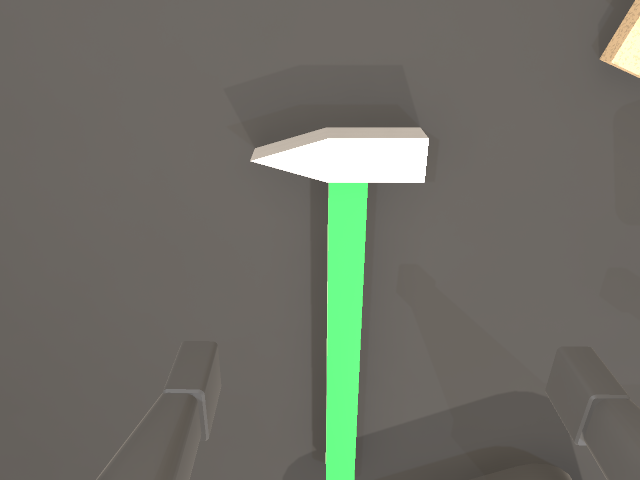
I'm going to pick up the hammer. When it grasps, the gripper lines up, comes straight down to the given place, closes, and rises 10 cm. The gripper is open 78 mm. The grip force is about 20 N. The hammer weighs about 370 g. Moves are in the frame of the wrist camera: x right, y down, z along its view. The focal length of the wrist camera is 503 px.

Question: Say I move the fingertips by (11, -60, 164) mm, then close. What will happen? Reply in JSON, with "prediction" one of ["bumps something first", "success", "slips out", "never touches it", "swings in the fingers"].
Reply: {"prediction": "success"}

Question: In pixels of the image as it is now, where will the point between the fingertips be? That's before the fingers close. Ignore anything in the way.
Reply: (366, 187)

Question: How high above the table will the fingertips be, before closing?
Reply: 12 mm

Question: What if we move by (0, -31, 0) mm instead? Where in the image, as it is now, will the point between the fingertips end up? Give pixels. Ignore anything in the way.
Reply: (385, 234)

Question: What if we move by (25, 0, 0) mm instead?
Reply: (490, 367)

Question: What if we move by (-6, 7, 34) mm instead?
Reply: (353, 361)

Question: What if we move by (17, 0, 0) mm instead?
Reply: (458, 367)
